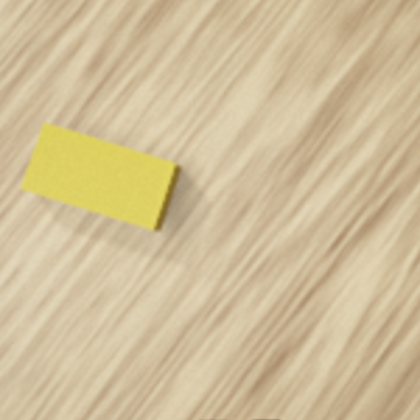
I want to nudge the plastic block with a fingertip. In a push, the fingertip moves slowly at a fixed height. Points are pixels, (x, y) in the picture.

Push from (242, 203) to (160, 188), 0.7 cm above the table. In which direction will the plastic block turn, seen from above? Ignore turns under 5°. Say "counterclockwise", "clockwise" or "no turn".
no turn
